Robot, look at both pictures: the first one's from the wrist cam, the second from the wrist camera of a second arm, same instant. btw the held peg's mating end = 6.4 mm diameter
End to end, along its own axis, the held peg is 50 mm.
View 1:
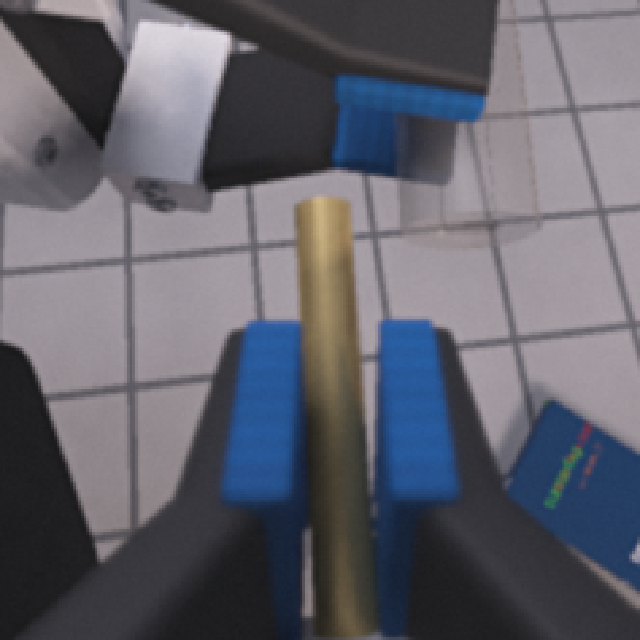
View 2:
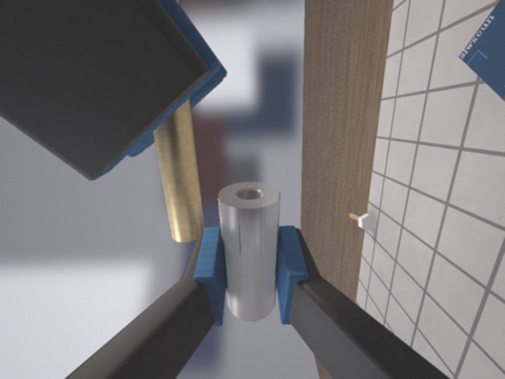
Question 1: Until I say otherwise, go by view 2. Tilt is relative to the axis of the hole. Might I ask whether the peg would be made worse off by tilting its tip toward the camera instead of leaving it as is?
Yes
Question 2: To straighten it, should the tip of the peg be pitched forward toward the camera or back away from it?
The tip should be pitched back away from the camera.
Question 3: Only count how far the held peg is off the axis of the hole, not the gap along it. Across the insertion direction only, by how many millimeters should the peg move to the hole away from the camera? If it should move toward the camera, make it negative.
+17.2 mm
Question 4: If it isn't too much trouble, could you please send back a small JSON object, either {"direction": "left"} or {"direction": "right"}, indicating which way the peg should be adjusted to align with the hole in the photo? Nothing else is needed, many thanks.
{"direction": "right"}
